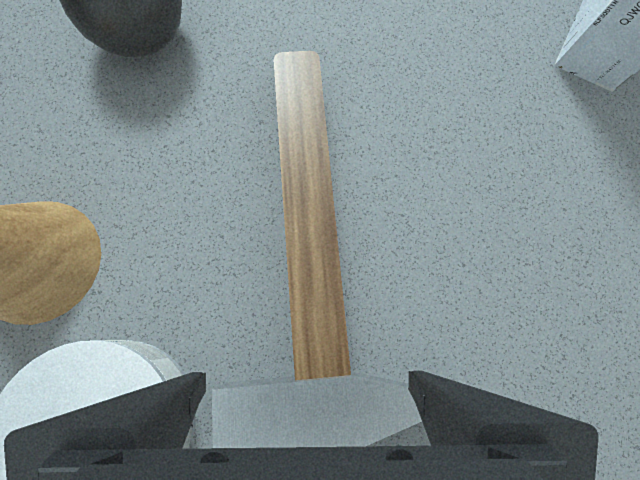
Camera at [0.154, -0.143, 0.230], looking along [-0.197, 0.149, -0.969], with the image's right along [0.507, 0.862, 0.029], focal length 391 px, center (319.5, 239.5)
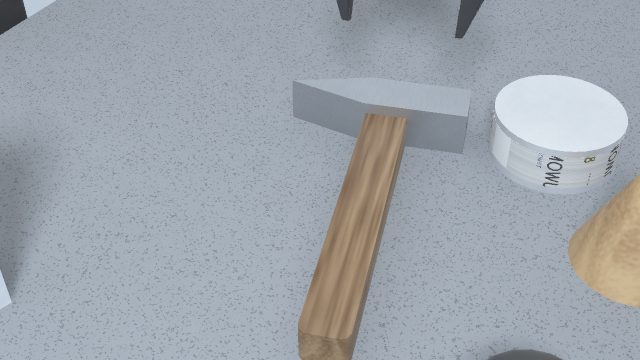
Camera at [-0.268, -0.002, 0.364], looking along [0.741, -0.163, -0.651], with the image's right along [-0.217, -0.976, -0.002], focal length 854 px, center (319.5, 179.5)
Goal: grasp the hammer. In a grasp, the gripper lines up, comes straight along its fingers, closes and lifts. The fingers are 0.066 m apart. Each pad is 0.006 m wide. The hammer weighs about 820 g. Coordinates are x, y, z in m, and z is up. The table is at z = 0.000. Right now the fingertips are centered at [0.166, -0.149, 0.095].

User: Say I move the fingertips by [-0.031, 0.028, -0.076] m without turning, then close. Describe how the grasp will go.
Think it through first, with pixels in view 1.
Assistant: Open fingertips: [262, 286] and [384, 286]
Their height above the table: 0.019 m
Way in: clear.
The fingers overlap it by 0.006 m from their tips.
Width at the pads: 0.028 m
Once gripped, the pads press on it head-on.
Weight: about 820 g
Center of mass: [316, 387]
That's more twist than the pads can resist.
Answer: It swings in the fingers, since they grip too far from its center of mass.
